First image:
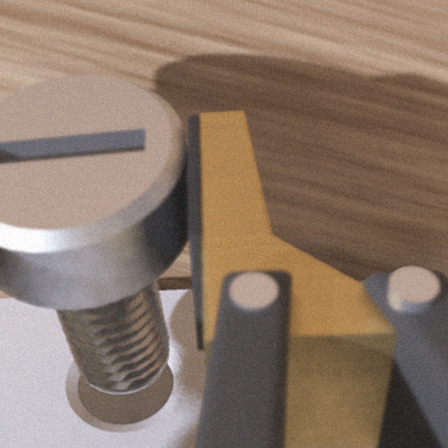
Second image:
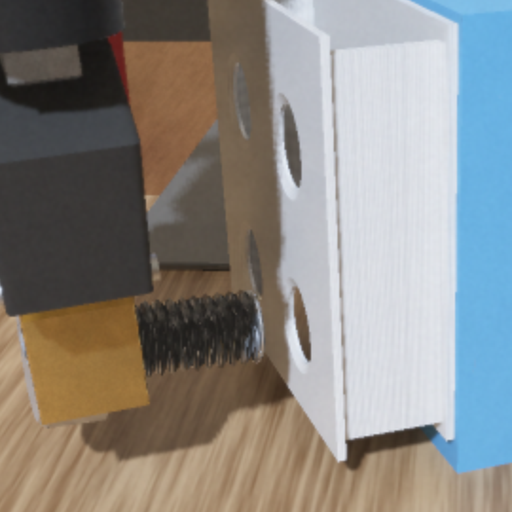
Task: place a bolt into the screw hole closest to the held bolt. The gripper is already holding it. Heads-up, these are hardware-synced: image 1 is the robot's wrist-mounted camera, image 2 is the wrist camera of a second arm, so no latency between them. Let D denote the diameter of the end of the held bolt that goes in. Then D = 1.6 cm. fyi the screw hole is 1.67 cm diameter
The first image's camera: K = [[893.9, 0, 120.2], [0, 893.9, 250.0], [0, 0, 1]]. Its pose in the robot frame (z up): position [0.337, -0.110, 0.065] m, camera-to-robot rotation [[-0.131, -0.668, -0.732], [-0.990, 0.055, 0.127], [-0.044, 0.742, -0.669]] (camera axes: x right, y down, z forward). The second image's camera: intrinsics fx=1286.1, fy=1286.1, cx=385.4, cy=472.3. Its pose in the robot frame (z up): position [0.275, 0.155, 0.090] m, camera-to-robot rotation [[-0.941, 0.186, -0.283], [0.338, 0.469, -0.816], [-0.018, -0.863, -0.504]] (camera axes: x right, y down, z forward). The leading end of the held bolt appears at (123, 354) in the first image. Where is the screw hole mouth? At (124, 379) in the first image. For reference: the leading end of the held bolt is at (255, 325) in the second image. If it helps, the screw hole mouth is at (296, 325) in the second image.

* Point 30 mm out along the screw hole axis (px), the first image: (98, 264)
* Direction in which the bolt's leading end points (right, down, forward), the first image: [0.16, 0.63, 0.76]
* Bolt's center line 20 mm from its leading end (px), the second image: (161, 337)
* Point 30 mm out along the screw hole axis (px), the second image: (157, 348)
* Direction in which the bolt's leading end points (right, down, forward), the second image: [0.93, -0.16, 0.33]
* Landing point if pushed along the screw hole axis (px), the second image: (295, 319)
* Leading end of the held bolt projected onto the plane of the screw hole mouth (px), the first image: (130, 384)
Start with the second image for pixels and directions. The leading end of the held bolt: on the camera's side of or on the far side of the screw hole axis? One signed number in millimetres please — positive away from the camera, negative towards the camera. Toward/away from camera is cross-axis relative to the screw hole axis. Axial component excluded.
0
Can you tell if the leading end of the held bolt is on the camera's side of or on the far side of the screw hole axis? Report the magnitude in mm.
0 mm
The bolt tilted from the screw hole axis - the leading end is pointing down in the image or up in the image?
Down
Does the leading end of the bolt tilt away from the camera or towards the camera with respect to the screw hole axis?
Away
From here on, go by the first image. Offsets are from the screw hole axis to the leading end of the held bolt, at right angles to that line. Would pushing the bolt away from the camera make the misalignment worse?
No
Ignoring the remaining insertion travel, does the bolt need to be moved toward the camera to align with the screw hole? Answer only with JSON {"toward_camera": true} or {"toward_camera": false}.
{"toward_camera": false}
